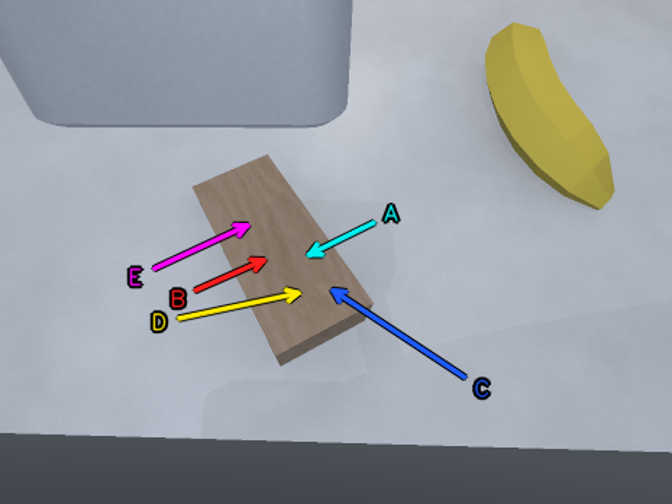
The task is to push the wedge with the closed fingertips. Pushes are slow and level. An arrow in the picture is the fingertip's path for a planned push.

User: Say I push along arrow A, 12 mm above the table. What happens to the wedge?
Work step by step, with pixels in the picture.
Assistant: The push goes from [373, 222] to [309, 254].
In the picture, it goes mostly left.
The center of mass is at [285, 267].
The push's line passes through the center of mass.
Pushing left, through the center of mass, slides it with almost no turn.
Answer: It slides along with almost no turn.
